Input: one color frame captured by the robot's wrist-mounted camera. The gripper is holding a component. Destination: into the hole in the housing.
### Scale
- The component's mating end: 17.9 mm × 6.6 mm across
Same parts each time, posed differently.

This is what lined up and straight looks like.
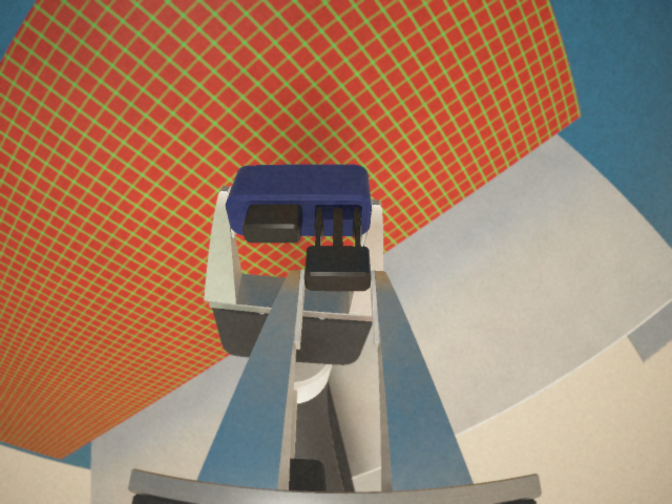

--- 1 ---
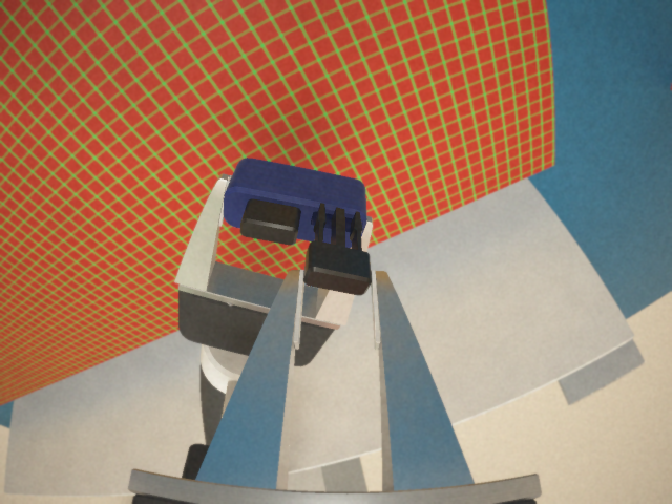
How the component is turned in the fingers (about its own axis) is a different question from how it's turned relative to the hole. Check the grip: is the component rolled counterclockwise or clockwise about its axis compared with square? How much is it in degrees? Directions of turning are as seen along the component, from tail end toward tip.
Clockwise, 17°
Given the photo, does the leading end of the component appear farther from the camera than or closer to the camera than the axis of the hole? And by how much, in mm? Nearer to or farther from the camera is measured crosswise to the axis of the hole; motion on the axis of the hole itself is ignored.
Closer, 5.6 mm
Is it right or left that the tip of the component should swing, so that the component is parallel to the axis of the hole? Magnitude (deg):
Right, 1°
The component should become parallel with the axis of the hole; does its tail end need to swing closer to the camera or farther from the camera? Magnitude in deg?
0°

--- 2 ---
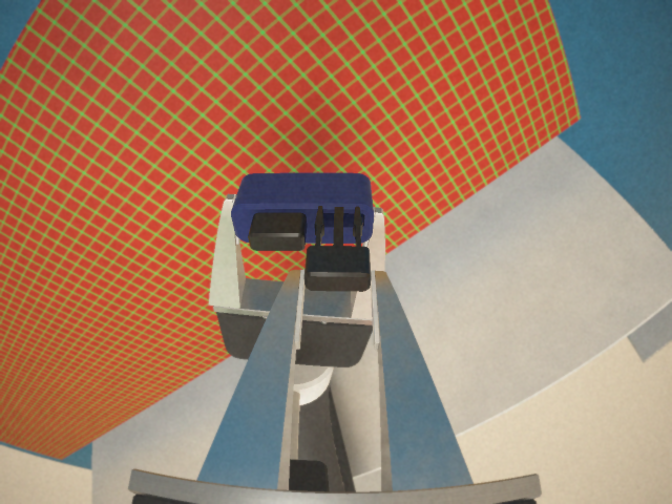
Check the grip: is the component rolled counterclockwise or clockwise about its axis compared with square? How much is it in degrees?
0°
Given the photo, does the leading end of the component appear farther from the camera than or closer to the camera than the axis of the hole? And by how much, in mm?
Closer, 5.3 mm
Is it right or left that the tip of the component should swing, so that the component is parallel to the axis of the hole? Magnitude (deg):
Left, 1°
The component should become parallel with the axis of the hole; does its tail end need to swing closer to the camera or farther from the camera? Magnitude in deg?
Closer, 1°
